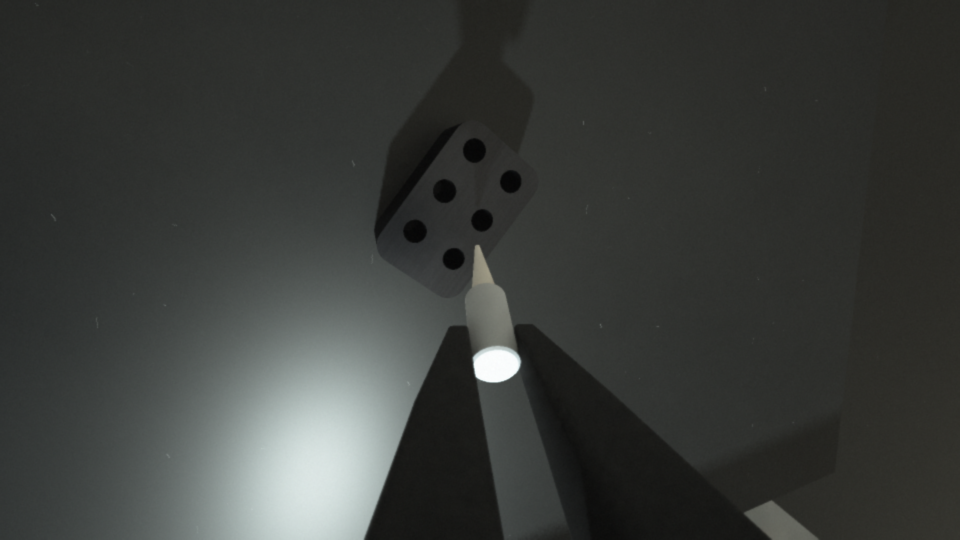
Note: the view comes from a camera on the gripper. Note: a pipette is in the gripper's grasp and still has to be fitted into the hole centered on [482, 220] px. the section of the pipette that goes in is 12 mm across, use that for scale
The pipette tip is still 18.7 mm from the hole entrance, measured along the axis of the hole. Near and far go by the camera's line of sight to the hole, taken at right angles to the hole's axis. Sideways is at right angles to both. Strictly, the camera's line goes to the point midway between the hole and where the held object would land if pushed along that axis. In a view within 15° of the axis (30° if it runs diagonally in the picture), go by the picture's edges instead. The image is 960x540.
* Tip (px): (477, 246)
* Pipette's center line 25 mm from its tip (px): (481, 273)
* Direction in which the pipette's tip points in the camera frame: [-0.07, -0.53, 0.84]
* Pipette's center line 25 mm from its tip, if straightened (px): (492, 257)
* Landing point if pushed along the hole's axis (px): (468, 240)
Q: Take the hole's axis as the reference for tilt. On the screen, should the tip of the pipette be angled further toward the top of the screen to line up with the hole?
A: No
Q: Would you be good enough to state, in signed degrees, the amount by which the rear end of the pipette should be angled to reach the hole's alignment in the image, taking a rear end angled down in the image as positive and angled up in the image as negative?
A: -21°
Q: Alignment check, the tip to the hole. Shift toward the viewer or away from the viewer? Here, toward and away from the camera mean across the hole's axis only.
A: Away
